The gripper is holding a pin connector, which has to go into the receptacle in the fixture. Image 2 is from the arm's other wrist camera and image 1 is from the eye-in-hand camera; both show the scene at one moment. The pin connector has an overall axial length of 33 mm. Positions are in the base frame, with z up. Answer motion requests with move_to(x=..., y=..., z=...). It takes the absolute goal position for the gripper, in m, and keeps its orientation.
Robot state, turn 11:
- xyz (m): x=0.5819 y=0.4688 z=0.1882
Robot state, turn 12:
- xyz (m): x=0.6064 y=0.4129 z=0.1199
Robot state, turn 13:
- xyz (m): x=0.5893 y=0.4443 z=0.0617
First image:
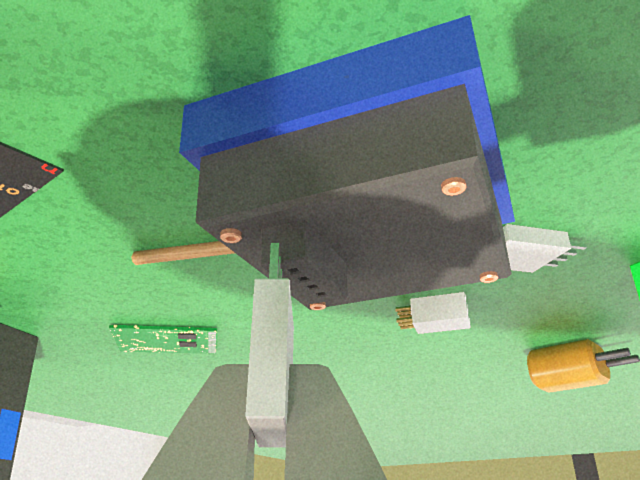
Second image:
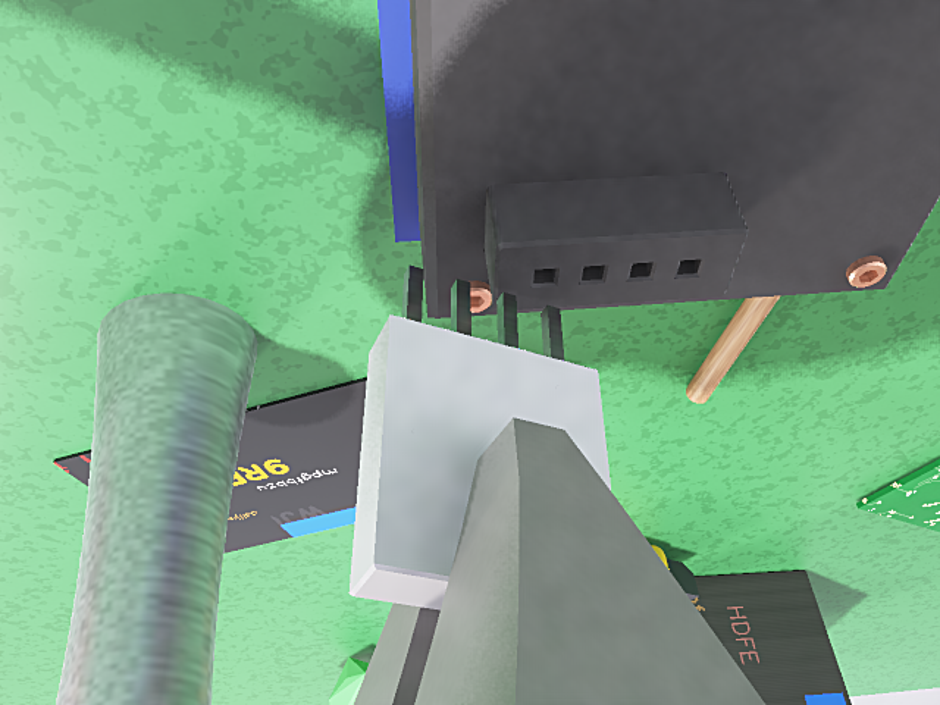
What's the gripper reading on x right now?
0.5893 m

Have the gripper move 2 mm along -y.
move_to(x=0.5893, y=0.4423, z=0.0617)

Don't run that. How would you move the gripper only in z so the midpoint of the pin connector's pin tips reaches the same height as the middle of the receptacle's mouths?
move_to(x=0.5893, y=0.4443, z=0.0608)
